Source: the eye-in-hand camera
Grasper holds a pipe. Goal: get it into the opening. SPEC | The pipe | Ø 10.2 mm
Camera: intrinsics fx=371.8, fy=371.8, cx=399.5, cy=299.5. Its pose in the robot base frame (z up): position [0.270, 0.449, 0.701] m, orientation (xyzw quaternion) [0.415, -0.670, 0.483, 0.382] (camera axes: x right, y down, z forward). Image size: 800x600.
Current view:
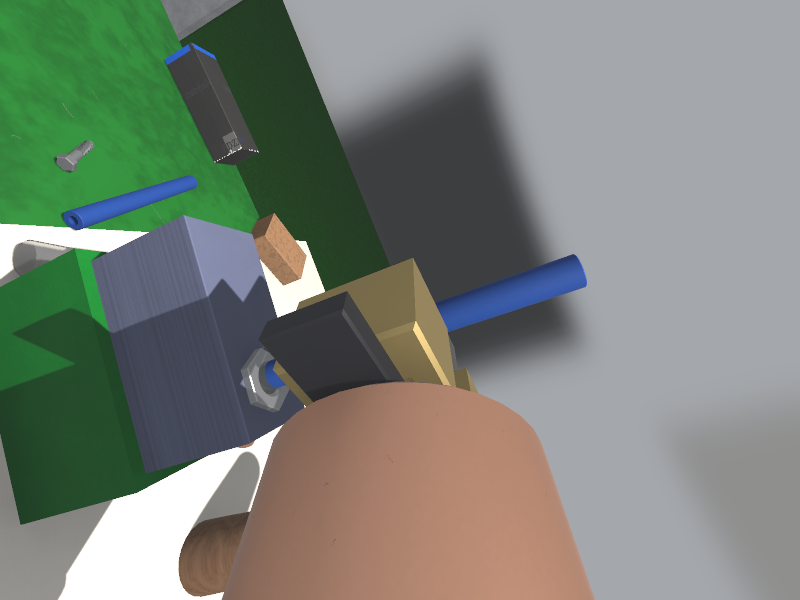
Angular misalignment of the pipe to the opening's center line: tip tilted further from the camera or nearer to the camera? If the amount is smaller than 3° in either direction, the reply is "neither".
neither
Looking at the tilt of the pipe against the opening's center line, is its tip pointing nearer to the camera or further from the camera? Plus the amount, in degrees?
0°
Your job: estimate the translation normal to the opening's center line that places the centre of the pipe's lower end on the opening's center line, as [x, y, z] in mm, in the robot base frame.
[-1.2, 0.1, 0.0]
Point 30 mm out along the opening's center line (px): (343, 354)
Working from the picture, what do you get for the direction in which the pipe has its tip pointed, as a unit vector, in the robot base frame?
[0.00, 0.00, -1.00]
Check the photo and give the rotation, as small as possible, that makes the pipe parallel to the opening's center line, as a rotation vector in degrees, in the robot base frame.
[0, 0, 0]
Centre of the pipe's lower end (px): (274, 374)
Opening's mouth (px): (270, 378)
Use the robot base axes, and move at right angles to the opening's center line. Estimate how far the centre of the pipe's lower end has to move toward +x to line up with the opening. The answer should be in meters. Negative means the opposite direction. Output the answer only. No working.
-0.0012
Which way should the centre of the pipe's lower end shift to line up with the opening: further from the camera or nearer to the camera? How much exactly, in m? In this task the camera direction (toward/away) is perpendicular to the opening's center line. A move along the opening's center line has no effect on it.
0.0001 m further
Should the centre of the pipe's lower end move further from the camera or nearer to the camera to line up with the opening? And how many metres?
0.0001 m further
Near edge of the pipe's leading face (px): (265, 376)
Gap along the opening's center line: 0.0021 m
